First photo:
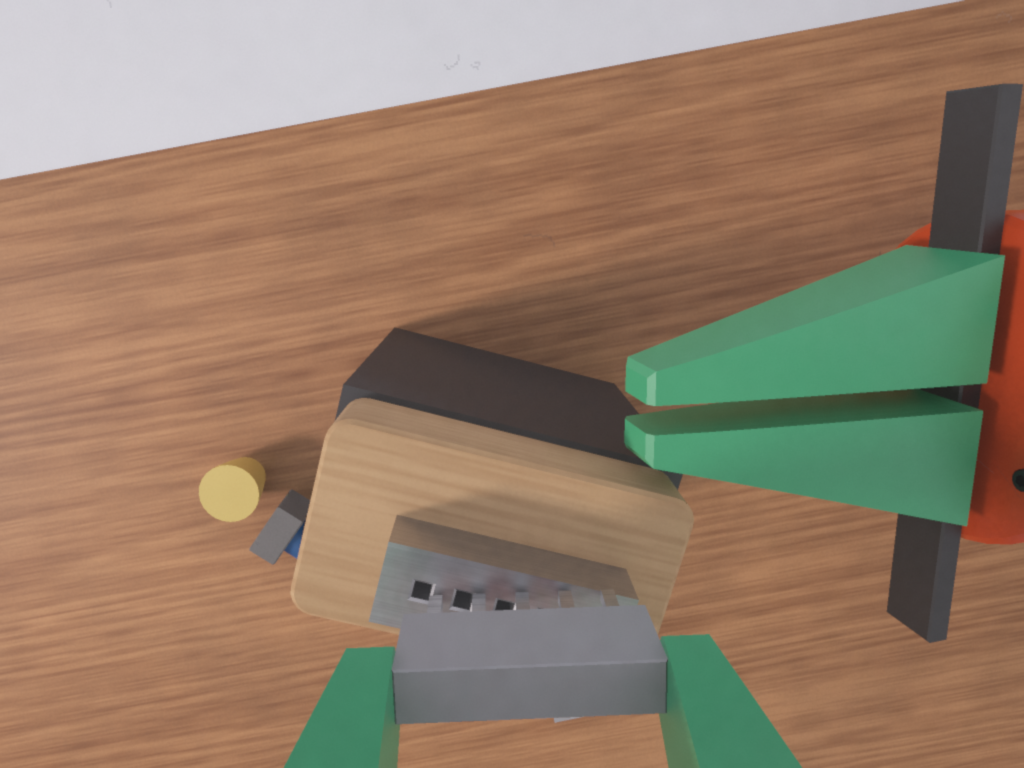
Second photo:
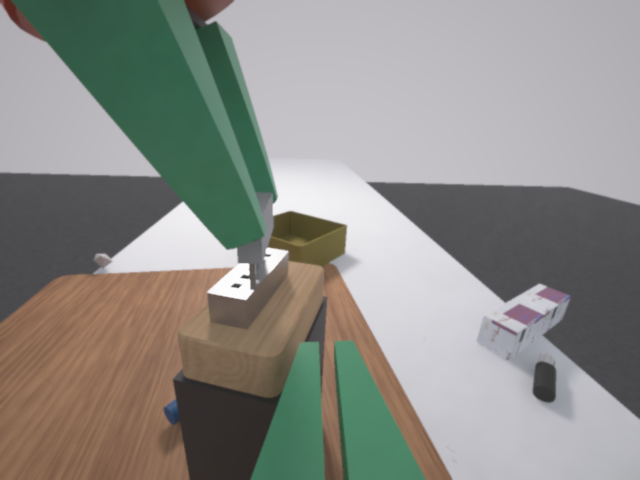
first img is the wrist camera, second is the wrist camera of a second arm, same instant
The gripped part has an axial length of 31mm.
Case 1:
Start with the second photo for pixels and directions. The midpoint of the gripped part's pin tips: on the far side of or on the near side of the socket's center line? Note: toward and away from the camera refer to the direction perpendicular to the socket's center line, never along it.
near side
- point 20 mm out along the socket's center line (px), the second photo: (251, 227)
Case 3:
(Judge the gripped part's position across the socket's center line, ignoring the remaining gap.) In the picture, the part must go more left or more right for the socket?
More left
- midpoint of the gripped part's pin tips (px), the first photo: (521, 597)
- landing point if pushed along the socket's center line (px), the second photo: (259, 272)
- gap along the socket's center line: 1.0 mm
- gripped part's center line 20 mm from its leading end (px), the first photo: (527, 654)
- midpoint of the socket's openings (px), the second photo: (253, 268)
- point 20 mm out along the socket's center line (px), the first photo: (507, 669)
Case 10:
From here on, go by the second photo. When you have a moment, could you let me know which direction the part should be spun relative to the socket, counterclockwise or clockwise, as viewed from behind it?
Clockwise
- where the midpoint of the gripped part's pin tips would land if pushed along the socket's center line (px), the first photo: (521, 595)
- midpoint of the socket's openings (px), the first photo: (504, 610)
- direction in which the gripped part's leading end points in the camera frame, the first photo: [-0.03, -0.20, 0.98]
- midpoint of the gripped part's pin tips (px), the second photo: (259, 270)
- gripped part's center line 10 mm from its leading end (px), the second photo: (258, 249)
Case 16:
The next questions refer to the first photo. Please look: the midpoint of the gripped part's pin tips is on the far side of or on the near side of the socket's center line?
near side
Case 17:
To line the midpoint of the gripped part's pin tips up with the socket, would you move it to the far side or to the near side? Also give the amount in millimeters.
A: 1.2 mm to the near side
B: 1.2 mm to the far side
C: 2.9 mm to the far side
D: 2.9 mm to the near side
C
